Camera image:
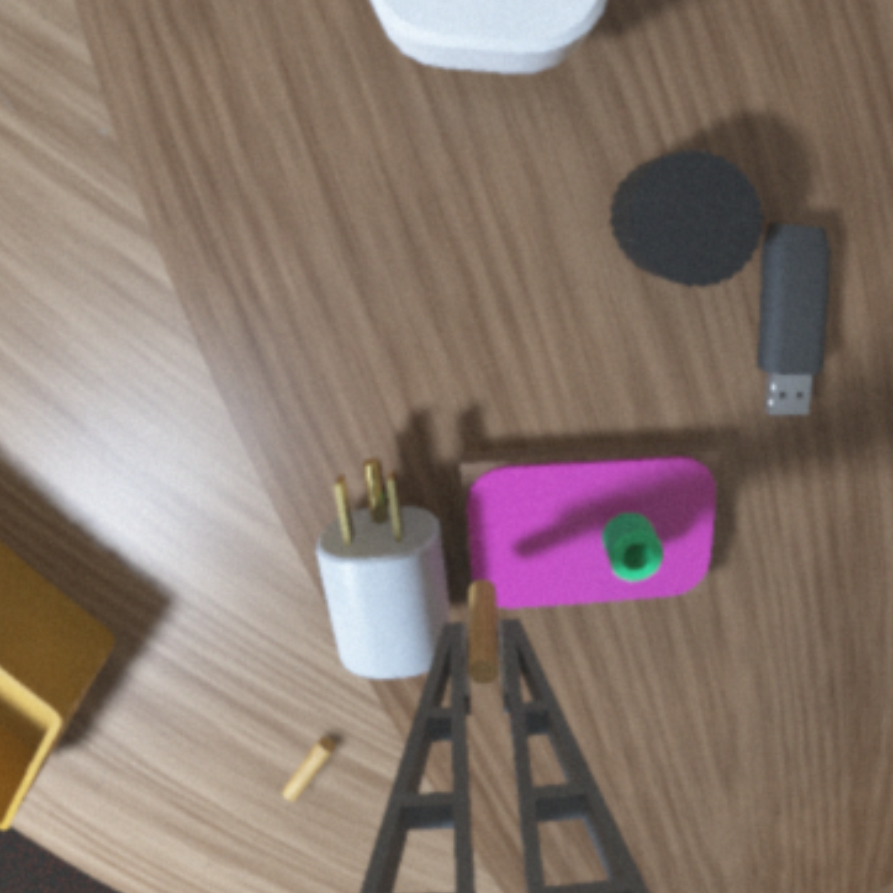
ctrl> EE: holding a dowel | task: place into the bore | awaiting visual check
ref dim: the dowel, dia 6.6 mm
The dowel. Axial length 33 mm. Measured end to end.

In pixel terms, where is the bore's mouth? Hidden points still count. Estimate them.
(637, 557)
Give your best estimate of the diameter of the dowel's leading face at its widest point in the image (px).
26
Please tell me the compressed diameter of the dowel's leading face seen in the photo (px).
22
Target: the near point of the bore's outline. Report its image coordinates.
(635, 544)
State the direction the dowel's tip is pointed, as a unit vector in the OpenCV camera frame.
[-0.04, -0.42, 0.91]
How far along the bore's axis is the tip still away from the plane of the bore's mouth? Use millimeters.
0.2 mm
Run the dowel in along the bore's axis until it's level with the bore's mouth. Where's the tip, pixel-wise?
(483, 589)
